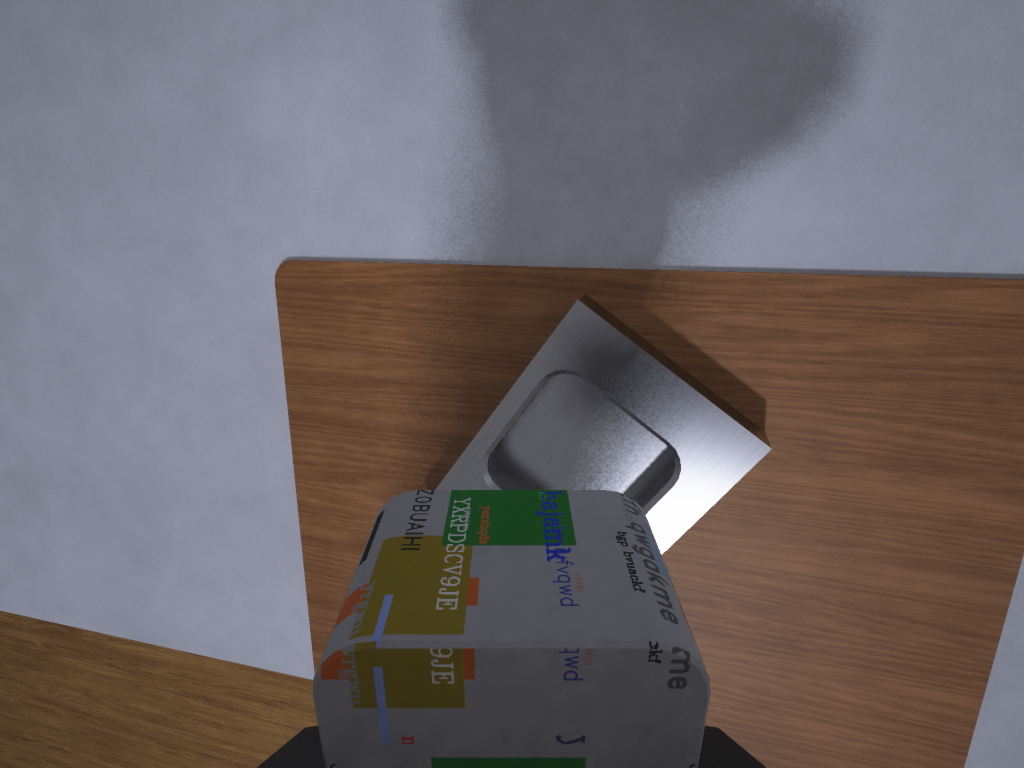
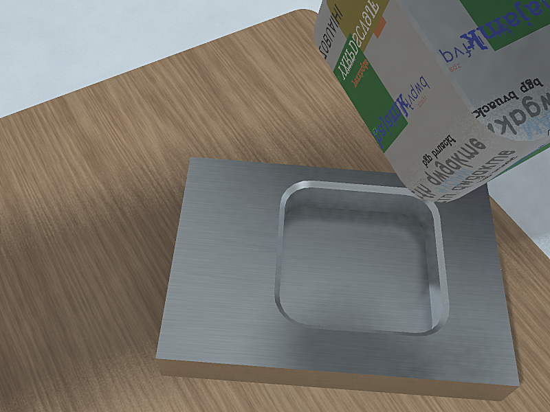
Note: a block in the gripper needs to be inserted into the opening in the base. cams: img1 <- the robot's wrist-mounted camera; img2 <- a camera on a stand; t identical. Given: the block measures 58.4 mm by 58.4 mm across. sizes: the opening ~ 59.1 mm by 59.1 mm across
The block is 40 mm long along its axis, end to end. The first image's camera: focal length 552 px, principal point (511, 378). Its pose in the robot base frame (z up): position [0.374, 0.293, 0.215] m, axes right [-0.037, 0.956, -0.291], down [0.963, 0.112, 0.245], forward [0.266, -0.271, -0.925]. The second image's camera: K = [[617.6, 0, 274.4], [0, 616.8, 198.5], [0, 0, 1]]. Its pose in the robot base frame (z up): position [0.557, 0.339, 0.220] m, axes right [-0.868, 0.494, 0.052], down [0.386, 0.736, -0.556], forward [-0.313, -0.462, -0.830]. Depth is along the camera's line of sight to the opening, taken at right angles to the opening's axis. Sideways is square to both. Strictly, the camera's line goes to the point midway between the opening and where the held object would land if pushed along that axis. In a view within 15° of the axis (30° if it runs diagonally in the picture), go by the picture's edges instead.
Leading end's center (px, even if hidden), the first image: (511, 599)
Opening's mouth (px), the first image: (575, 468)
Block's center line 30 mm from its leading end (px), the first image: (511, 724)
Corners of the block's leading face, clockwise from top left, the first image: (374, 490), (648, 490), (628, 692), (394, 692)
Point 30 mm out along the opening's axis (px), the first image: (559, 503)
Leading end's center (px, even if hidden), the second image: (454, 67)
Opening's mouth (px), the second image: (361, 252)
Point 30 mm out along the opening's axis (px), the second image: (376, 209)
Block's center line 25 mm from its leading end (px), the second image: (500, 10)
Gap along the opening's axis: 93.4 mm
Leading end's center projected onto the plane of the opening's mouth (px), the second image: (382, 248)
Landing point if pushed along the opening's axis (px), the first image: (582, 449)

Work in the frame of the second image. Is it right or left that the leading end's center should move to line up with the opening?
Left

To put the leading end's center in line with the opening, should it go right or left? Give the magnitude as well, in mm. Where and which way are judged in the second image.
Left, 6.7 mm

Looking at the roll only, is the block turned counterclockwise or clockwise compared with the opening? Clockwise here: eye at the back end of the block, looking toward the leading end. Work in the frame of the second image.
Counterclockwise

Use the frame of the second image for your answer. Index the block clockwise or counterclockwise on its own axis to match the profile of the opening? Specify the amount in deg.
Clockwise, 34 degrees

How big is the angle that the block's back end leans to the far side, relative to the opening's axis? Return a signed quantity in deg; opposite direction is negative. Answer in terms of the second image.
-15

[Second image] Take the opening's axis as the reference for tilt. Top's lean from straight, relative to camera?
15° toward the camera.

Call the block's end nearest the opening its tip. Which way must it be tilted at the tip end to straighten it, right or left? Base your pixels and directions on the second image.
right

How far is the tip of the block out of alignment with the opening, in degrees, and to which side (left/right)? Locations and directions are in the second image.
10 degrees, left

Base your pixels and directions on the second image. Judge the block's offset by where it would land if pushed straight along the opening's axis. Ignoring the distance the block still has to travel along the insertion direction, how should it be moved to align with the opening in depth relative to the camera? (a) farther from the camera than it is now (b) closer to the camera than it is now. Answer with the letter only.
b

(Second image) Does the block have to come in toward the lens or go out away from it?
in
